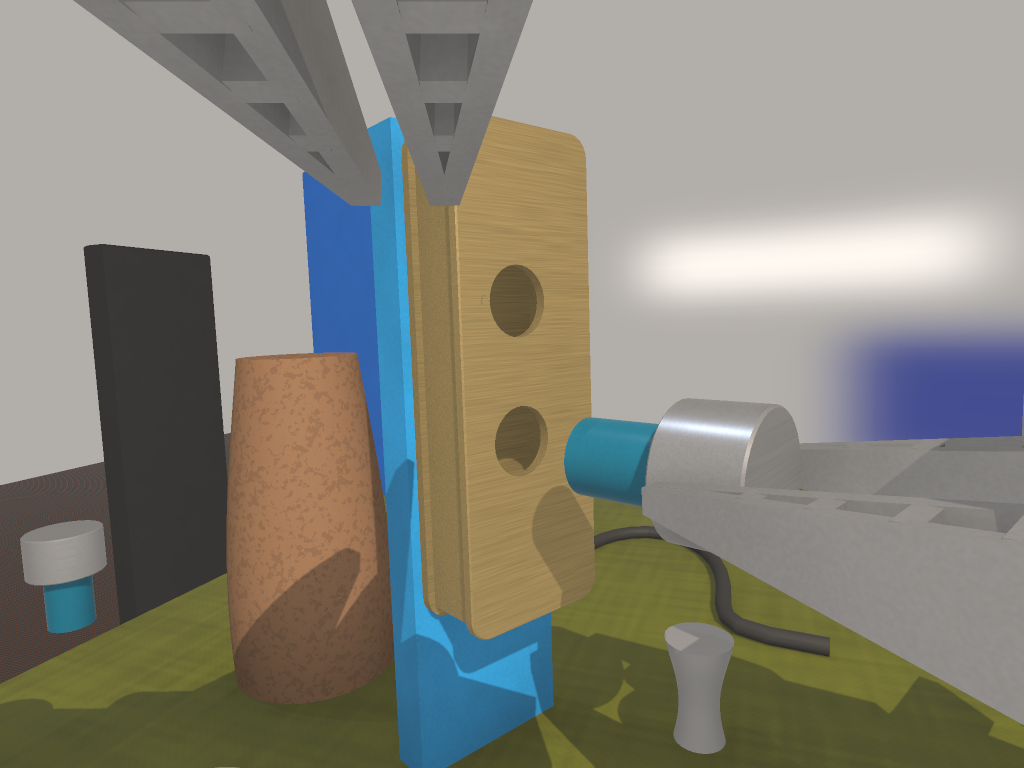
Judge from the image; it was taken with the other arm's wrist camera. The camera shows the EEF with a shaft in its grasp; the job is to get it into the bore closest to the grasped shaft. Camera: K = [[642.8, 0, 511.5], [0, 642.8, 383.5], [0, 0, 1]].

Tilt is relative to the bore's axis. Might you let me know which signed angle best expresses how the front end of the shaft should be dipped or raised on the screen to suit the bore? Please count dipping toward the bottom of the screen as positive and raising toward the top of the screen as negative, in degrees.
-1.6°

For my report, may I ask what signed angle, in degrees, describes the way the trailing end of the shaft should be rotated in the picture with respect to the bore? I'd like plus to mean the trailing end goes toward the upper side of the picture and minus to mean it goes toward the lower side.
-1.6°

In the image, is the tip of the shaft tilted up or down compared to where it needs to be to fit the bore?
down

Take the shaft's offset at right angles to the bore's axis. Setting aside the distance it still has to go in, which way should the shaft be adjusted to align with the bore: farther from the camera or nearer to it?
Farther

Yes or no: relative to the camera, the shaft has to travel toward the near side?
No

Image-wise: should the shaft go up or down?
Up

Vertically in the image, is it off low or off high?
Low

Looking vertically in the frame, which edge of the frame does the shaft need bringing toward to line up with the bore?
The top edge

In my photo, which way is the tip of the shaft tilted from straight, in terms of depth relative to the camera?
Toward the camera

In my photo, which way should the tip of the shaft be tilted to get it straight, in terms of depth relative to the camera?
Away from the camera

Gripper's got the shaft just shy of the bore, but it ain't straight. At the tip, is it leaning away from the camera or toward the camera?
Toward
